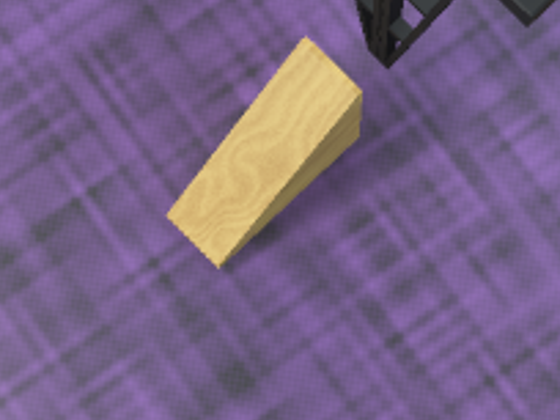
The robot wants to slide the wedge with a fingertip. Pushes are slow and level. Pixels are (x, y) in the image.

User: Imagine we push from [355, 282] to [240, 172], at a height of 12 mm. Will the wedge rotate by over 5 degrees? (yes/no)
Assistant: yes
